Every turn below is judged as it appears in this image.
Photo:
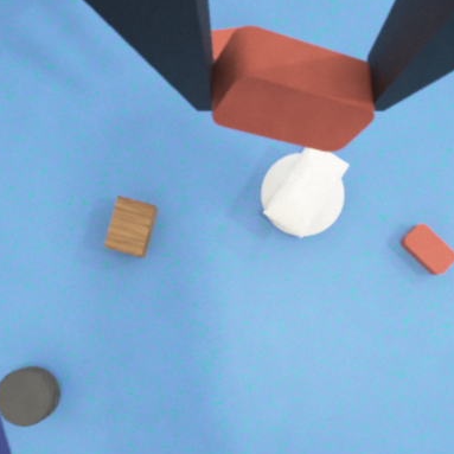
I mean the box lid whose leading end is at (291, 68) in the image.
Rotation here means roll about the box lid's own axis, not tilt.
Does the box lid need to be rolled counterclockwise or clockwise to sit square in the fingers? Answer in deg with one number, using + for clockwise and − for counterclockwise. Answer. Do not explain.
-24
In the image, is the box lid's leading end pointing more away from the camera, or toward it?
Away
